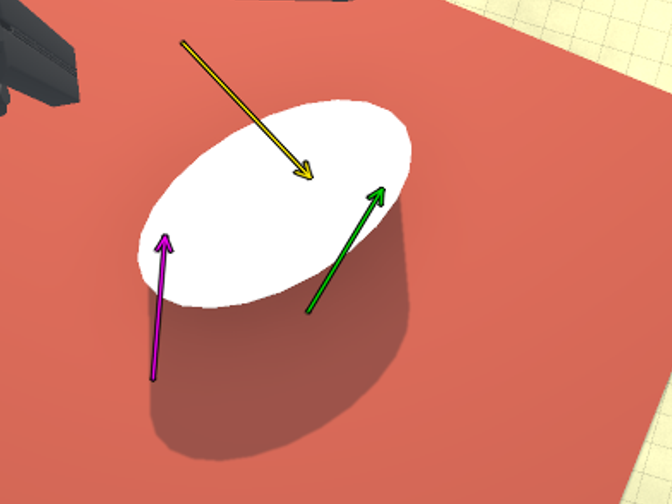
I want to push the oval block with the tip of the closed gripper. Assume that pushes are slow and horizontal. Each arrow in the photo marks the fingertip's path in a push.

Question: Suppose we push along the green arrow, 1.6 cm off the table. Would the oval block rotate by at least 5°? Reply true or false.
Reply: true
